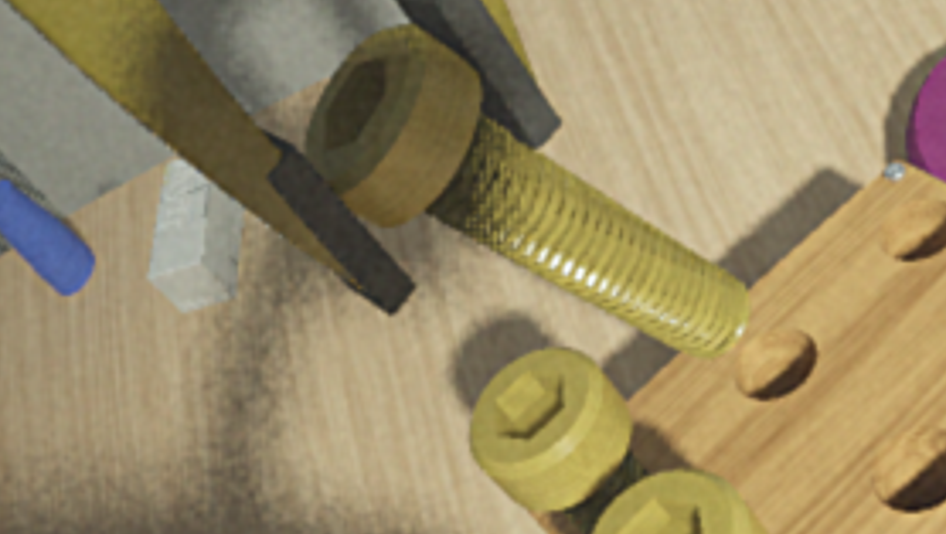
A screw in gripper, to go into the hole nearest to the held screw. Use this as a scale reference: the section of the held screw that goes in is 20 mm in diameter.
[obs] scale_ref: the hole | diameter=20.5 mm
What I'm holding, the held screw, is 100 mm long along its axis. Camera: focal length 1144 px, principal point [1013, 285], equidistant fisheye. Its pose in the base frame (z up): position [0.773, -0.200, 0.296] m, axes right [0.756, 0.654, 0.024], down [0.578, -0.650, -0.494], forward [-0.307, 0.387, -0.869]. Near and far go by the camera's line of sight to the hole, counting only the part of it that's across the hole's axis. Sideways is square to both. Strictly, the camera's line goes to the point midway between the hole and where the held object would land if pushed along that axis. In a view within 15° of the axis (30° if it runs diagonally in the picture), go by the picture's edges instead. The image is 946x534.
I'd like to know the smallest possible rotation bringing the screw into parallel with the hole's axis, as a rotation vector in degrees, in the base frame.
[-20, -3, -6]

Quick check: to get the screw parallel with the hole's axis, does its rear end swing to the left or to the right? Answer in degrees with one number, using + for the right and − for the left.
19

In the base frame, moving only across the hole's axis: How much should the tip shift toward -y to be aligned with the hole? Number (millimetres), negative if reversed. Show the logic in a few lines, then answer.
Move to the right ≈ 6.0 mm, along [0.26, 0.96, 0.08]
Move away from the viewer ≈ -4.9 mm, along [-0.92, 0.27, -0.29]
y: 6.0 × 0.96 + -4.9 × 0.27 = 4.4 mm
=> -4.4

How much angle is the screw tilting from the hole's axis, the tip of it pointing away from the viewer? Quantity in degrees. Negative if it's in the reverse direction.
8

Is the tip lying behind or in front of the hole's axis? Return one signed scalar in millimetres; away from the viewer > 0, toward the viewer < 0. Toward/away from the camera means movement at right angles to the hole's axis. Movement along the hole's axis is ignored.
4.9

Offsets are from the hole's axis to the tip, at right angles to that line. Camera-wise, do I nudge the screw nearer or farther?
nearer

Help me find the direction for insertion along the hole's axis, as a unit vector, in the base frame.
[0.30, 0.00, -0.95]

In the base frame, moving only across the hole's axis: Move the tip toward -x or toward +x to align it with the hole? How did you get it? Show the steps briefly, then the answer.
Move to the right ≈ 6.0 mm, along [0.26, 0.96, 0.08]
Move away from the viewer ≈ -4.9 mm, along [-0.92, 0.27, -0.29]
x: 6.0 × 0.26 + -4.9 × -0.92 = 6.1 mm
=> +x

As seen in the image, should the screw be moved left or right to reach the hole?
Right

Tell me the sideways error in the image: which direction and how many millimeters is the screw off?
Left, 6.0 mm
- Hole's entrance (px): [775, 363]
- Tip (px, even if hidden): [715, 318]
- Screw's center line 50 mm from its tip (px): [558, 226]
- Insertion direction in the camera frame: [0.20, 0.64, 0.74]
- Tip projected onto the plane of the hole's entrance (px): [744, 364]
